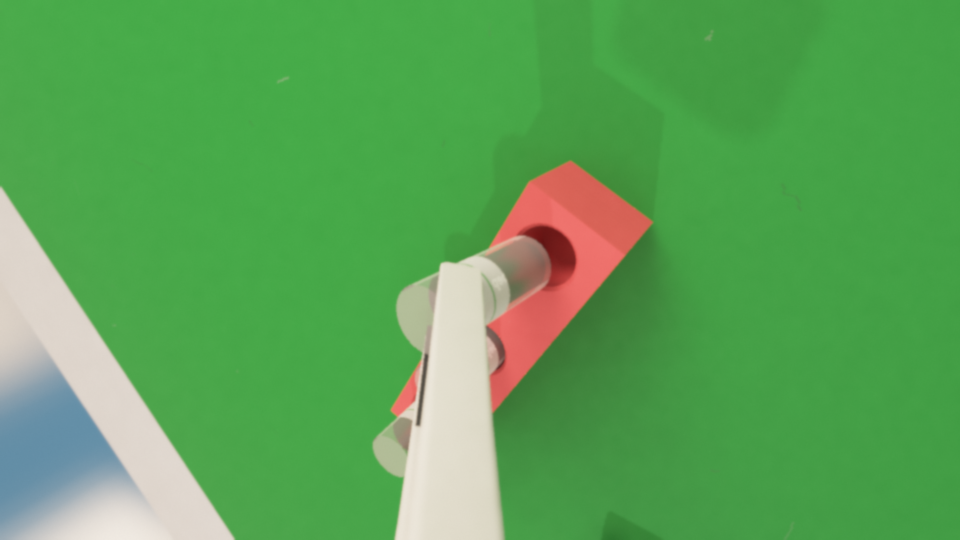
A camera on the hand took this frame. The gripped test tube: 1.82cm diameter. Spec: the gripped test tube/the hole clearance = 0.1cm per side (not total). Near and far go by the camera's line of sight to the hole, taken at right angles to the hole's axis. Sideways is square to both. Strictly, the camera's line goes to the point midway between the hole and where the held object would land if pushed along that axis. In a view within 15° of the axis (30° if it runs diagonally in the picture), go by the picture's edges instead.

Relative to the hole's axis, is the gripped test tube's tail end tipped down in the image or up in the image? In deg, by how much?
5.5° up
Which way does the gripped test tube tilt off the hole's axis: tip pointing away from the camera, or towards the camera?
Towards
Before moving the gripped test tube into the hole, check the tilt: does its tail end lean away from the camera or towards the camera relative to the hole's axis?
Away
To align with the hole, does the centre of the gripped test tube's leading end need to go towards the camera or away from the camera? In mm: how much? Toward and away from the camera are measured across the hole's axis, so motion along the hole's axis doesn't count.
5.4 mm towards
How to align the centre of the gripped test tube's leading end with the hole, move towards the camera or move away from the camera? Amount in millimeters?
5.4 mm towards
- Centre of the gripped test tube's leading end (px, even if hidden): [526, 263]
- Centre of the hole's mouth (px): [543, 258]
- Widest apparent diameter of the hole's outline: 66 px
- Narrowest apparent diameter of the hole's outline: 56 px
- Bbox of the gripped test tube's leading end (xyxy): [505, 238, 549, 287]
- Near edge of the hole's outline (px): [566, 239]
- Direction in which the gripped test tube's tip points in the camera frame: [0.59, -0.30, 0.75]
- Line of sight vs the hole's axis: 31.9°
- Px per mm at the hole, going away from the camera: 2.8
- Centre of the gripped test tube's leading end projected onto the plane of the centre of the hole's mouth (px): [528, 262]
